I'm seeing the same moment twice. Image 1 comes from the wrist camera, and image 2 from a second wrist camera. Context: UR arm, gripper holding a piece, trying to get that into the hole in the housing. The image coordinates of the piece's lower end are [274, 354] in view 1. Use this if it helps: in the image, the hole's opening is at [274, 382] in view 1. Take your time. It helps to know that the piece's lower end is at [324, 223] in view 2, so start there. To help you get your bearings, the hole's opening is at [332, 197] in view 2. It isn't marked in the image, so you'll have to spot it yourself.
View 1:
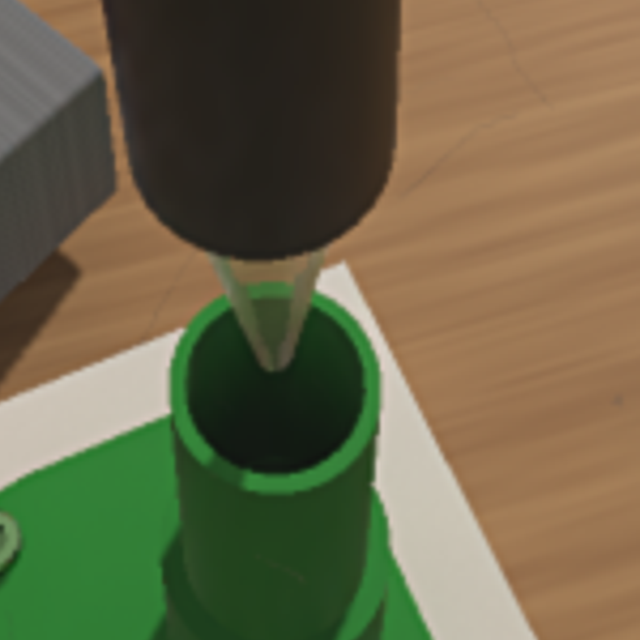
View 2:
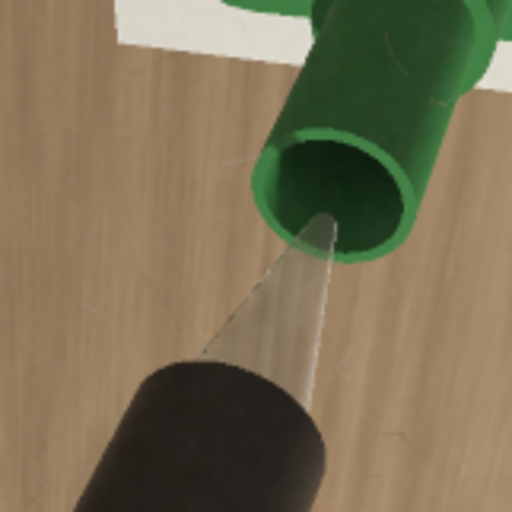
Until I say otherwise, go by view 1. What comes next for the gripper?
It's lined up and straight, so slide it straight in.
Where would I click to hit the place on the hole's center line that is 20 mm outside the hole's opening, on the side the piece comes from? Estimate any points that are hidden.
[274, 242]
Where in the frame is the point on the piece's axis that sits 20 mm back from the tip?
[265, 214]
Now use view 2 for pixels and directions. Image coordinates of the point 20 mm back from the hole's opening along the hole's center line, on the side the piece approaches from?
[274, 337]
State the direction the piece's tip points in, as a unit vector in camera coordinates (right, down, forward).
[0.37, -0.57, 0.73]
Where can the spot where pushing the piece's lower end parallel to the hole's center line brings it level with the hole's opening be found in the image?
[334, 198]
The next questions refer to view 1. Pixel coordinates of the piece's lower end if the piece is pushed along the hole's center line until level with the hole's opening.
[274, 379]
